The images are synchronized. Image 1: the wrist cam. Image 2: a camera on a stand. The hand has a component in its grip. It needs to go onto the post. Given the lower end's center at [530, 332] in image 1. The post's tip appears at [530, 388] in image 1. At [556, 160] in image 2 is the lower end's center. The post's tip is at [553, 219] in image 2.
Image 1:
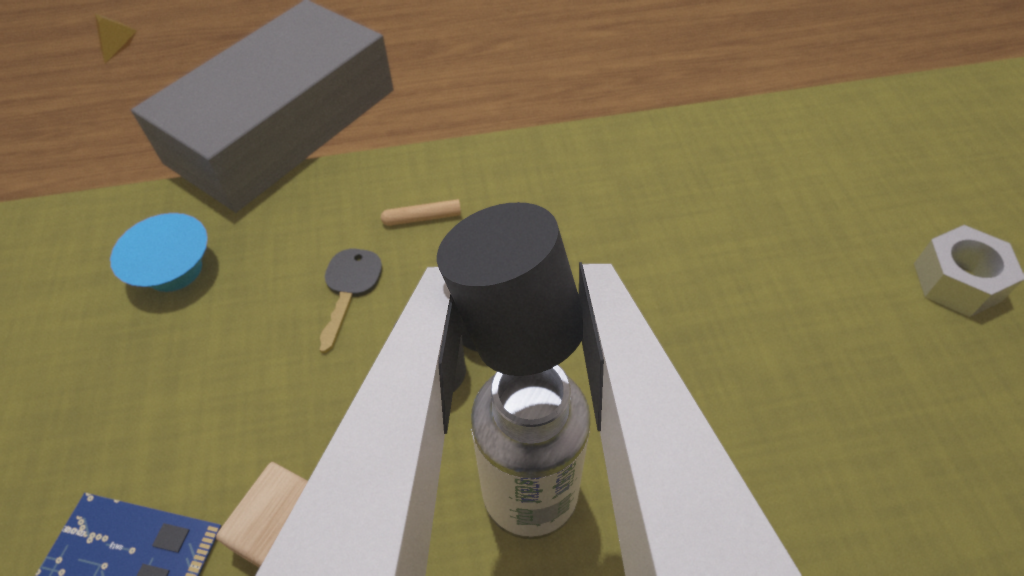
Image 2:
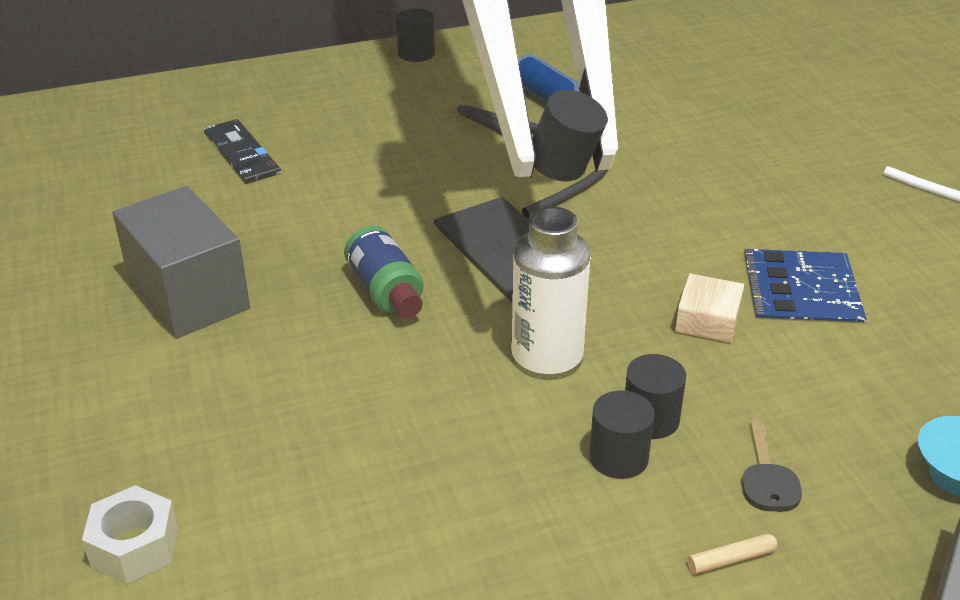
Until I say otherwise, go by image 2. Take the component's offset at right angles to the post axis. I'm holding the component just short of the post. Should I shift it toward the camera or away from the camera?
I should shift it toward the camera.
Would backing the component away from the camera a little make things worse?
Yes
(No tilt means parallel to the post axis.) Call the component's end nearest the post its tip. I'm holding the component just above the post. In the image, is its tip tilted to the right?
No
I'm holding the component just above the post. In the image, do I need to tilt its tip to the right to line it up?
Yes
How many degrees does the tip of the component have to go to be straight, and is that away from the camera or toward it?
8°, toward the camera
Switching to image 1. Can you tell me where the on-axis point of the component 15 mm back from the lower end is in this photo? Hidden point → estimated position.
[513, 286]
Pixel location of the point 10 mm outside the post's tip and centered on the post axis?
[530, 371]
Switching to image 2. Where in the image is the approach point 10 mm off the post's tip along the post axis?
[554, 200]
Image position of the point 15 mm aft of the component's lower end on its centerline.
[567, 134]
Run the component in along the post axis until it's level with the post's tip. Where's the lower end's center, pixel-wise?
[553, 218]
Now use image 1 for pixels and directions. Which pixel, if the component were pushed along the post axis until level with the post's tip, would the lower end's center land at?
[530, 391]
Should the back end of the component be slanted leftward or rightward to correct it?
It should be slanted rightward.
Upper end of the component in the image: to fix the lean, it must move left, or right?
right
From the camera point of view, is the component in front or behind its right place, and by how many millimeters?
In front, 1 mm
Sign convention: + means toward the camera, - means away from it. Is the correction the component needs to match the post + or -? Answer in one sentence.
The correction is -.
